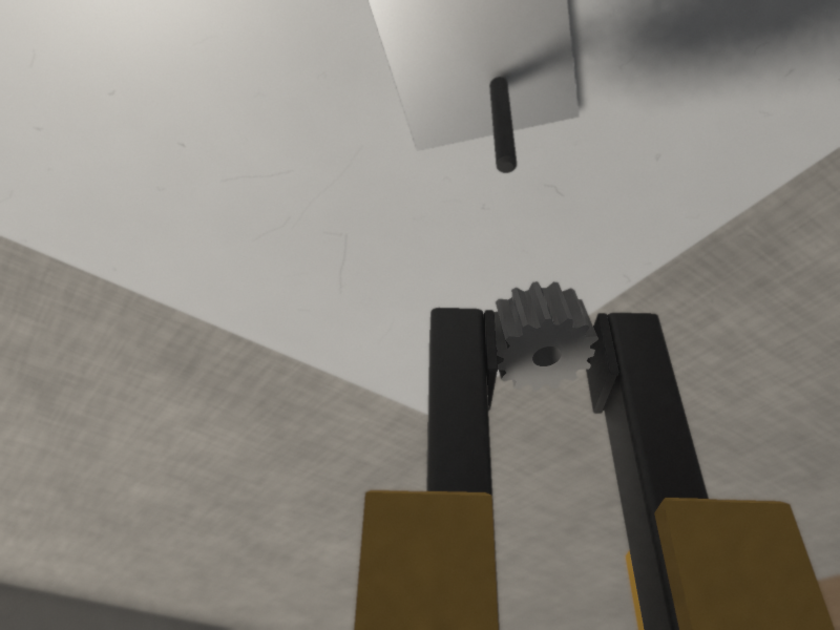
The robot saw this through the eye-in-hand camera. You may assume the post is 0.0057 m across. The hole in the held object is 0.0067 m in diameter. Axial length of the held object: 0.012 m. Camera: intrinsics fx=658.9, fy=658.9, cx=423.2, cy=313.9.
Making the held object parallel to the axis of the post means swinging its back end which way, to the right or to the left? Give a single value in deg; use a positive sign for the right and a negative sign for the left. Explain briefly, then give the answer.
Leading end at x=534, y=319
10 mm back along its center line: x=544, y=348
If it were straight, that would be at x=538, y=352
The difference has a component of 6.2 px to the right
At about 4.36 px/mm, that's 6.2 / 4.36 = 1.4 mm
Its back end leans asin(1.4 / 10) = 8° that way, so its leading end points to the left
=> -8

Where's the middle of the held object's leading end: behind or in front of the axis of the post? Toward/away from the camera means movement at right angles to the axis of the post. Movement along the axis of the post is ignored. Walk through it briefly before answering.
Leading end at x=534, y=319, post at x=506, y=167
Gap along the axis ≈ 40.3 mm
Pushed straight on, it lands at x=521, y=209
Its miss has a component of 44.2 px away from the viewer
Scale that way ≈ 2.86 px/mm
Offset = 44.2 / 2.86 = 15.5 mm
=> behind

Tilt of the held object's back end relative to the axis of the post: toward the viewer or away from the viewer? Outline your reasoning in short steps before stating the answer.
If it were straight, the held object would be seen about 50° from end-on
It's seen about 46° from end-on
Its back end leans 50 - 46 = 4° toward the viewer, so its leading end points away from the viewer
=> toward

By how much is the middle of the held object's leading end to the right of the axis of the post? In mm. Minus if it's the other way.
2.8
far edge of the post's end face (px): x=507, y=172
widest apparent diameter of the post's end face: 13 px
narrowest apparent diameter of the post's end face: 10 px
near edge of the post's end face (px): x=506, y=162
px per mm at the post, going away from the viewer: 3.0
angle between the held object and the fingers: 9°
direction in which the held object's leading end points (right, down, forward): [-0.10, -0.68, 0.72]
